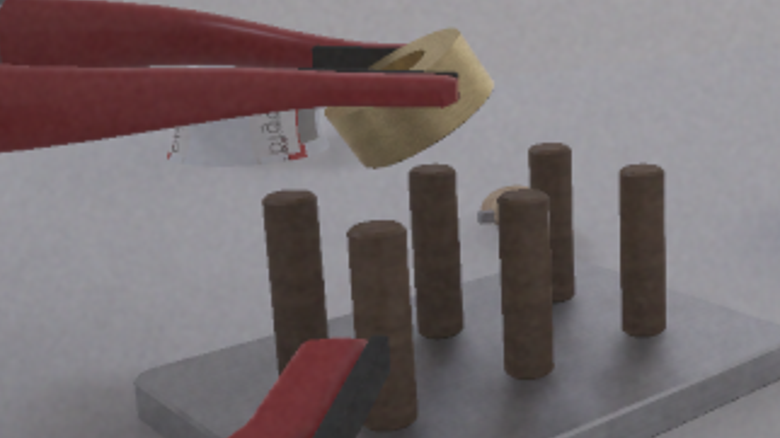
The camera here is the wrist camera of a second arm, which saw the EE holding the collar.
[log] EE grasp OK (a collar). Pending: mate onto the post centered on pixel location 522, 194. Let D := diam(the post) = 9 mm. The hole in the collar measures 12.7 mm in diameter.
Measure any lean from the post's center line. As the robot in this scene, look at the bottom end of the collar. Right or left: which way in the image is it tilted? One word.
right
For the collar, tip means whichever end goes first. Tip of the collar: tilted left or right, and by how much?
Right by 30°
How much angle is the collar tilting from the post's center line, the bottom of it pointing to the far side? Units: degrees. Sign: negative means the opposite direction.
8
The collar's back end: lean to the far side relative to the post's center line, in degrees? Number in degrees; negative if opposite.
-8
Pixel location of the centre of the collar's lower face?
(429, 122)
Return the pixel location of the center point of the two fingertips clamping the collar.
(463, 73)
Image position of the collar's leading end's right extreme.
(494, 84)
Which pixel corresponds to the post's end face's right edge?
(544, 193)
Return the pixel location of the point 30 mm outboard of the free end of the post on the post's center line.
(516, 24)
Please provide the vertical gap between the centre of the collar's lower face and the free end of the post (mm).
13.0 mm
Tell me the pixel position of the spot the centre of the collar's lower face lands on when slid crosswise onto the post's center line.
(520, 122)
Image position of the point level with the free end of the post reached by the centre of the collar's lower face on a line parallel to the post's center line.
(433, 195)
